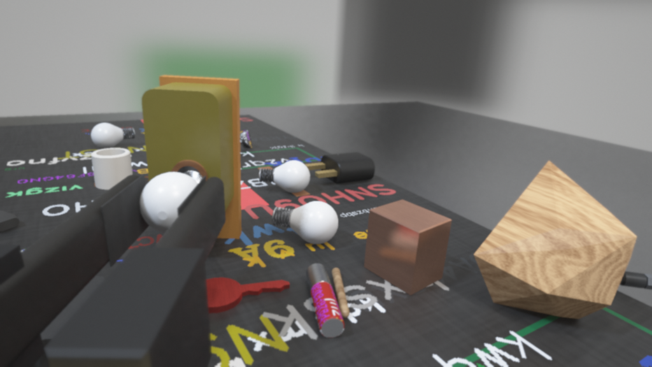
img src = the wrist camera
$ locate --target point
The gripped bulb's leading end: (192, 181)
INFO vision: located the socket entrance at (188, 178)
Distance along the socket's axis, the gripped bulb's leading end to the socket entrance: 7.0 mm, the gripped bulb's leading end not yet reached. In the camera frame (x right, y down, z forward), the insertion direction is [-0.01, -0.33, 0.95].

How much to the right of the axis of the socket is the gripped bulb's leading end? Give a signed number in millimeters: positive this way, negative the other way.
4
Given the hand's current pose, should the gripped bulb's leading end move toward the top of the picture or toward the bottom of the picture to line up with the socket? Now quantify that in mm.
0 mm
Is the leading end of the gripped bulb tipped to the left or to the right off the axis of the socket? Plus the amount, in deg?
0°
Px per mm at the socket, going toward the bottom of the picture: 1.9
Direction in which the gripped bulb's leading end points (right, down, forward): [-0.01, -0.33, 0.95]
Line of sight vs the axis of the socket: 25°
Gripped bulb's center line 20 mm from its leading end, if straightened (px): (179, 196)
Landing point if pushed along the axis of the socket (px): (196, 177)
